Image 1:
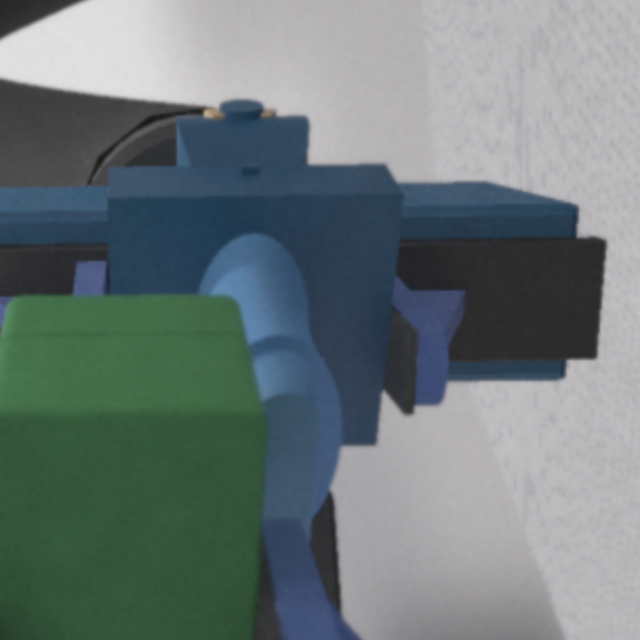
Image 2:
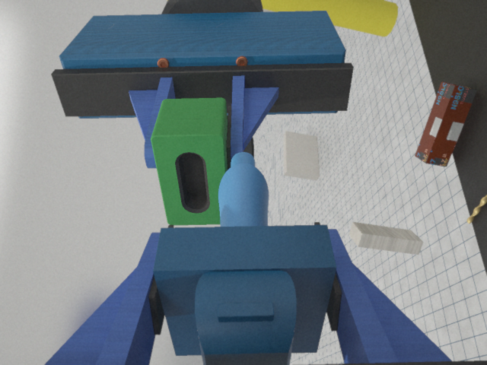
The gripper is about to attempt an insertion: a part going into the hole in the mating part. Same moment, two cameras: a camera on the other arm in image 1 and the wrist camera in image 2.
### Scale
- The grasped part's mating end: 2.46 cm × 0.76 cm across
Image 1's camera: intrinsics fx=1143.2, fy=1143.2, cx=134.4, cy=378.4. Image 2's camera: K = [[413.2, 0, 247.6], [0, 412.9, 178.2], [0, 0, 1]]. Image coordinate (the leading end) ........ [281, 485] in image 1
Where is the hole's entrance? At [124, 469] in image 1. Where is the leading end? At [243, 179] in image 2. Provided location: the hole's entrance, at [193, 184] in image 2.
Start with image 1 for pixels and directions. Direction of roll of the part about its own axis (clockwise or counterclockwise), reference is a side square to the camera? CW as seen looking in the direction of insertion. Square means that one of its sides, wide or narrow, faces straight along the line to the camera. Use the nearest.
counterclockwise
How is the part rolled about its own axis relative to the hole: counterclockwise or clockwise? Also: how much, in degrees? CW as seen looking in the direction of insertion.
0.7° clockwise
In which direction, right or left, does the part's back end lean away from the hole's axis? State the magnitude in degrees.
0.9° right
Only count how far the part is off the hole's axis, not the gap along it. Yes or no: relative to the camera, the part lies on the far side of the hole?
Yes
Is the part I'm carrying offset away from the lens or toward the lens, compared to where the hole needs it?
It's offset away from the lens.
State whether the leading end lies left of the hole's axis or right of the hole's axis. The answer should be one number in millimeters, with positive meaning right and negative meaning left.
16.5
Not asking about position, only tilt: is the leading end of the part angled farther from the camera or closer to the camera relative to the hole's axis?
farther
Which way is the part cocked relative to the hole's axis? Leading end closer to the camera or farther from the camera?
farther
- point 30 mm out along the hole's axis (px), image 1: [123, 348]
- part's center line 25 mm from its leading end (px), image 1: [259, 373]
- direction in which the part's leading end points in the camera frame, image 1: [0.00, 0.49, -0.87]
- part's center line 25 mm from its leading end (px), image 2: [244, 238]
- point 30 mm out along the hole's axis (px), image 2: [183, 252]
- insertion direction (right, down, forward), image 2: [-0.01, -0.63, 0.77]
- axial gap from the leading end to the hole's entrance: 2.7 mm
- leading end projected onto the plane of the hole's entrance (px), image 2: [243, 174]
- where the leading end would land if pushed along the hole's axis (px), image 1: [284, 498]
